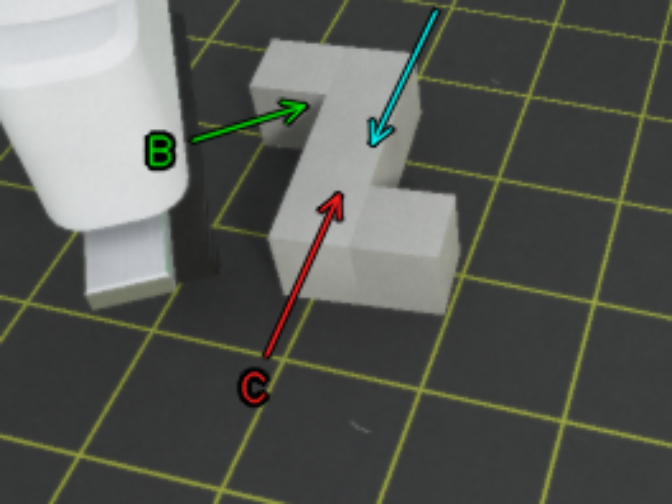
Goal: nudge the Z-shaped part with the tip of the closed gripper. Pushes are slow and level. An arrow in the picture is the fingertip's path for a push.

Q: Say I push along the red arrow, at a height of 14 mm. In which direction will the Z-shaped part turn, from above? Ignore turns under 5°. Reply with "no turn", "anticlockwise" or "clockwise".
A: no turn
